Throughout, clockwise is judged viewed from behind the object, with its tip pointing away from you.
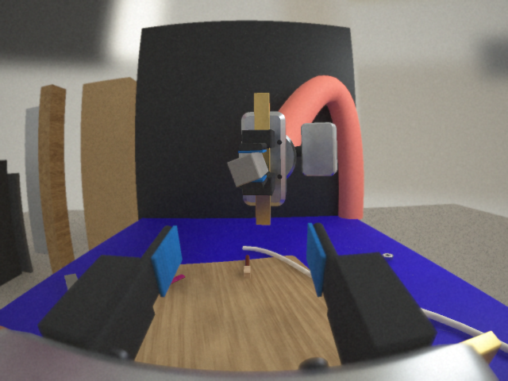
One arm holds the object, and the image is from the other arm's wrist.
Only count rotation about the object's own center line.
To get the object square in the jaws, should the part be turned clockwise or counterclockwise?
Counterclockwise
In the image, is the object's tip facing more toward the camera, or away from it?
Toward
